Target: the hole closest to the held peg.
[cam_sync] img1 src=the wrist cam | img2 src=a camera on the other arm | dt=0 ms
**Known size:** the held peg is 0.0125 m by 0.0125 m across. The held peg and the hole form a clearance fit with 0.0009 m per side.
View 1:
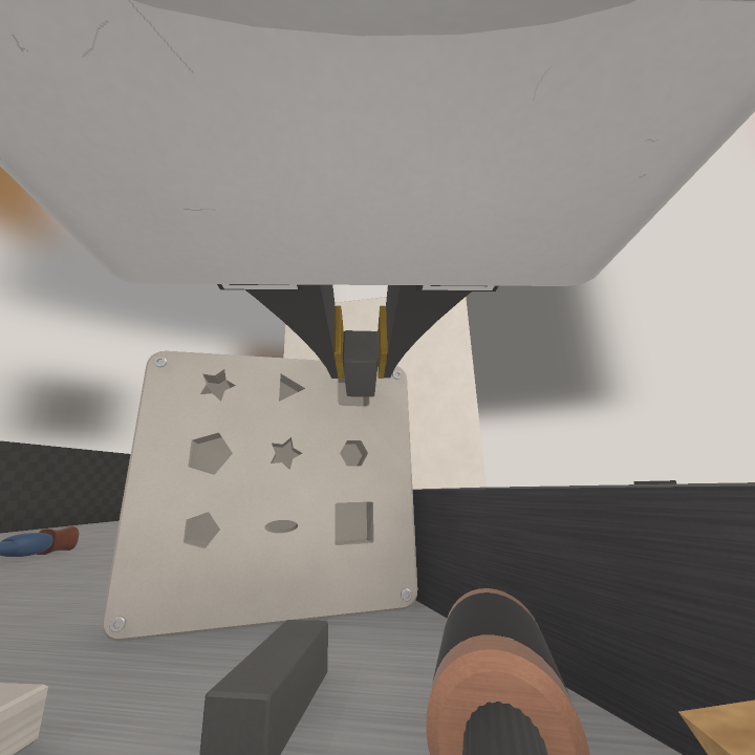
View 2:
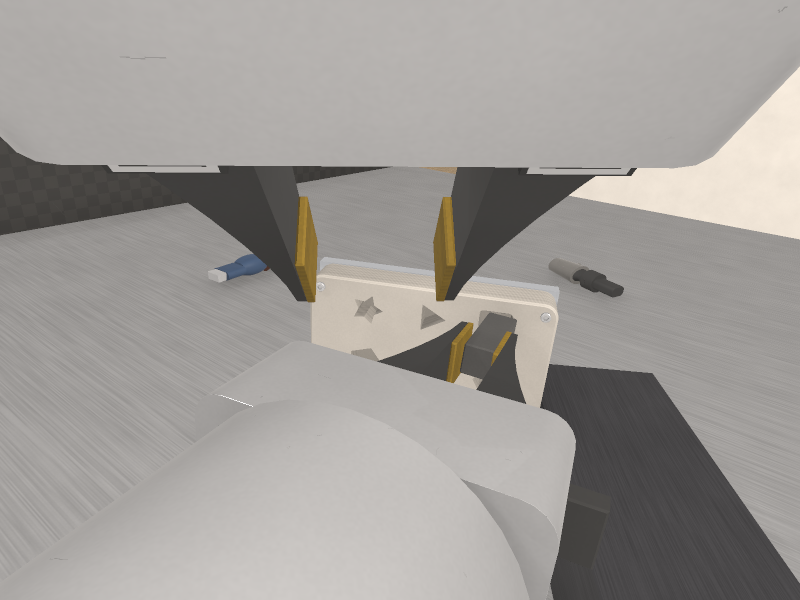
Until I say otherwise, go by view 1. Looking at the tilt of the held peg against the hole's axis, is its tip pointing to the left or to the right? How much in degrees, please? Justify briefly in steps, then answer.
Tip at [361, 384]
30 mm back along its center line: [360, 355]
If it were straight, that would be at [377, 362]
The difference has a component of 16.3 px to the left
At about 2.63 px/mm, that's 16.3 / 2.63 = 6.2 mm
Its tail end leans asin(6.2 / 30) = 12° that way, so its tip points to the right
Answer: right, 12°
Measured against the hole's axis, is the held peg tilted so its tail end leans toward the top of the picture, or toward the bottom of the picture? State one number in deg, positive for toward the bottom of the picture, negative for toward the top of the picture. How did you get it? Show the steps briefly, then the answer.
Tip at [361, 384]
30 mm back along its center line: [360, 355]
If it were straight, that would be at [377, 362]
The difference has a component of 5.5 px toward the top of the picture
At about 2.53 px/mm, that's 5.5 / 2.53 = 2.2 mm
Its tail end leans asin(2.2 / 30) = 4° that way, so its tip points toward the bottom of the picture
Answer: -4
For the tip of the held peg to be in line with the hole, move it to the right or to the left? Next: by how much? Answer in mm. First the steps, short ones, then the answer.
Tip at [361, 384], hole at [353, 390]
Gap along the axis ≈ 4.0 mm
Pushed straight in, it lands at [359, 386]
Its miss has a component of 5.3 px to the right
Scale that way ≈ 2.15 px/mm
Offset = 5.3 / 2.15 = 2.5 mm
Answer: left, 2.5 mm
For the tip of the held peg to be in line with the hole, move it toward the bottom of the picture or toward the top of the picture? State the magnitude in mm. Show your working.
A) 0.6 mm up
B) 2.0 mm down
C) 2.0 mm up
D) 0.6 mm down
Tip at [361, 384], hole at [353, 390]
Gap along the axis ≈ 4.0 mm
Pushed straight in, it lands at [359, 386]
Its miss has a component of 4.3 px toward the top of the picture
Scale that way ≈ 2.11 px/mm
Offset = 4.3 / 2.11 = 2.0 mm
Answer: B
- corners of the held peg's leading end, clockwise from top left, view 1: [348, 372], [373, 372], [373, 396], [347, 395]
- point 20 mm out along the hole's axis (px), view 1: [363, 377]
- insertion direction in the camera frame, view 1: [-0.25, 0.29, 0.92]
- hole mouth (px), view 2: [494, 327]
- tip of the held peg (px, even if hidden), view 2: [500, 328]
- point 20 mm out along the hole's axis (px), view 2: [492, 349]
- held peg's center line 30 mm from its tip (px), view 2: [483, 354]
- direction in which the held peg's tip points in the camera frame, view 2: [0.39, -0.28, 0.88]
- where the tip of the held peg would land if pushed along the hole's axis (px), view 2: [500, 324]
